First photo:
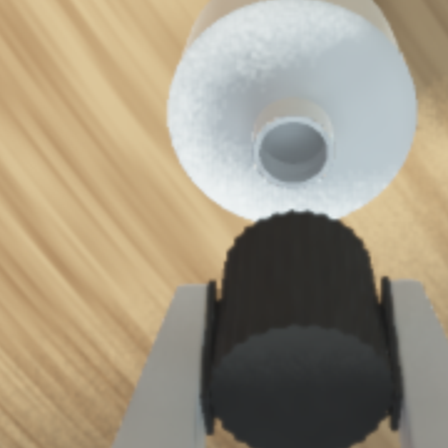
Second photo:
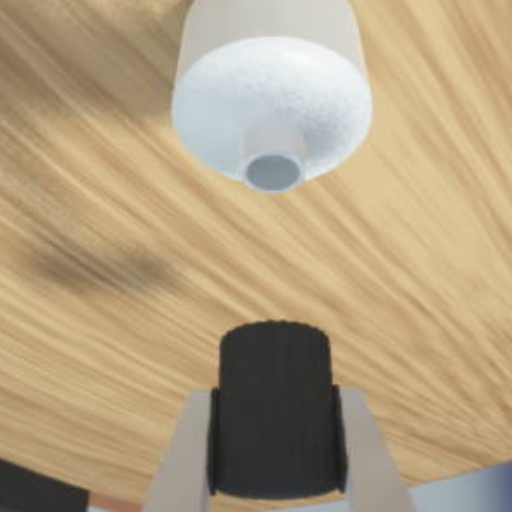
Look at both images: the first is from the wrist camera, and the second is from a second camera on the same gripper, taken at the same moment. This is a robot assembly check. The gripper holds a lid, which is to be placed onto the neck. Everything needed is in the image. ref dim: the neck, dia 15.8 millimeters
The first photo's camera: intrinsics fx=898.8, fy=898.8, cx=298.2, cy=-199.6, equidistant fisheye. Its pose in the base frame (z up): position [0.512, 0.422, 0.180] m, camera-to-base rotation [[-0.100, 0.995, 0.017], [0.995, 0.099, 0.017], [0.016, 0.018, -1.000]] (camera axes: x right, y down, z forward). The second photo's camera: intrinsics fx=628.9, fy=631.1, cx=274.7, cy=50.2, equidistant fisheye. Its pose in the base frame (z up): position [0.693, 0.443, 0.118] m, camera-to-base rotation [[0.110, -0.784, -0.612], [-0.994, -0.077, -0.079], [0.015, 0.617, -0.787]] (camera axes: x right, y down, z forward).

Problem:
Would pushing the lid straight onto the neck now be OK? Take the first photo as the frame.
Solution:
Yes. It's lined up and straight, so slide it straight on.
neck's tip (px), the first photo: x=293, y=153
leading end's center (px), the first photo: x=297, y=272
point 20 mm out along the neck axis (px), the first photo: x=294, y=199
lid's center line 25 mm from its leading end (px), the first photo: x=301, y=375
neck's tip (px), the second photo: x=272, y=173
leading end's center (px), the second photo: x=274, y=344
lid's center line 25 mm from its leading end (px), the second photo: x=276, y=467
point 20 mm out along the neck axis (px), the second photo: x=274, y=242
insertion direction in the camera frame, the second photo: [-0.01, -0.62, 0.79]
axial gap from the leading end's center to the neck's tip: 44.4 mm
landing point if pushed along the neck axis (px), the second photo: x=272, y=173
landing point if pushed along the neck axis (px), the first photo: x=294, y=153
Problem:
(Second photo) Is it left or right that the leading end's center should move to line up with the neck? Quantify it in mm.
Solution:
right, 0.2 mm
